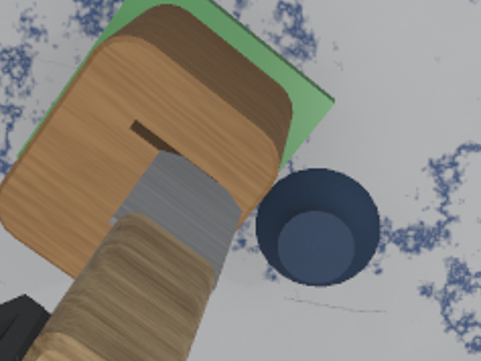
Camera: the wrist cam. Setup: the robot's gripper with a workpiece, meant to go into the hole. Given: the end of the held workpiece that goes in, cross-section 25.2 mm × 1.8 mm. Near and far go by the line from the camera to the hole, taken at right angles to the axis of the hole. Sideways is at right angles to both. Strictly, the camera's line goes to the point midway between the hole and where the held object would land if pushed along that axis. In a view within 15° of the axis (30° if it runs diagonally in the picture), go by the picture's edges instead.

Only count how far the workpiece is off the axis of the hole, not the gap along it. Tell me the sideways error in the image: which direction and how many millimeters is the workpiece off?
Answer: Right, 9.2 mm
